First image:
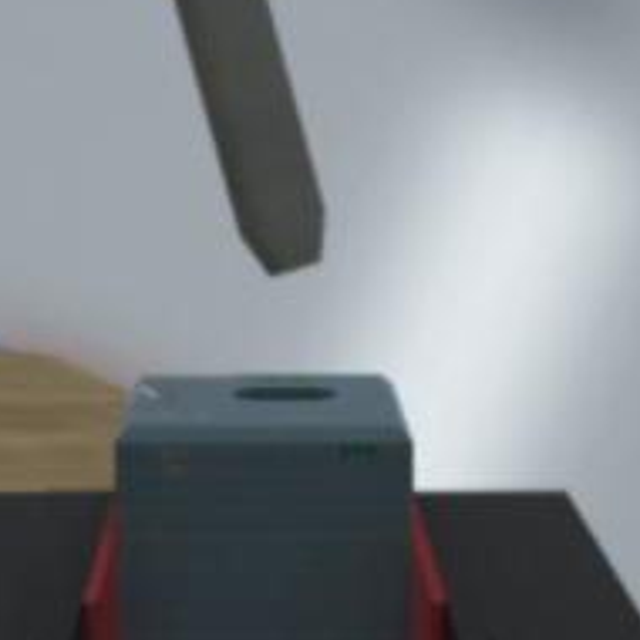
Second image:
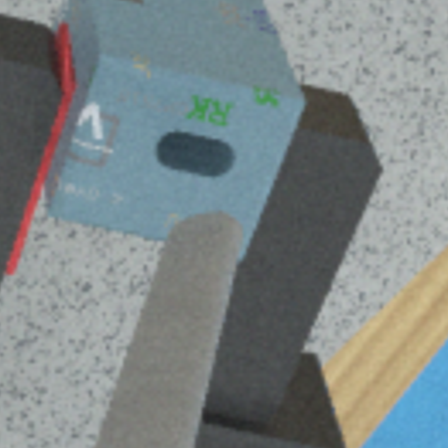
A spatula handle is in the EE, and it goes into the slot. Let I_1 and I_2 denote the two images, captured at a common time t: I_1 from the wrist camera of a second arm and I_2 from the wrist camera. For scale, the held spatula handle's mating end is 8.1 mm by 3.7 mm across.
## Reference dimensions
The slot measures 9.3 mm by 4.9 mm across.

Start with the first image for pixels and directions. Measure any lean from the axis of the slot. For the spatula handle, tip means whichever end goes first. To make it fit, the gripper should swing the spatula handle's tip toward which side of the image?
Left
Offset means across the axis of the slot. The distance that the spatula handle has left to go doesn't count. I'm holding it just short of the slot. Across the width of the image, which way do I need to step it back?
To the left.
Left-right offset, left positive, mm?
-1 mm
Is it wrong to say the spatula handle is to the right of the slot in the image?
No
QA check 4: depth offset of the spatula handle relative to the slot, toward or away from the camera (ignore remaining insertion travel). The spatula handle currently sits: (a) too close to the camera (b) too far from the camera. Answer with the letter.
a
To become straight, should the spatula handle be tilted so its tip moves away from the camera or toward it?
It should be tilted so its tip moves away from the camera.
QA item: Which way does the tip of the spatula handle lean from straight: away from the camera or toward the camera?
The tip leans 4° toward the camera.
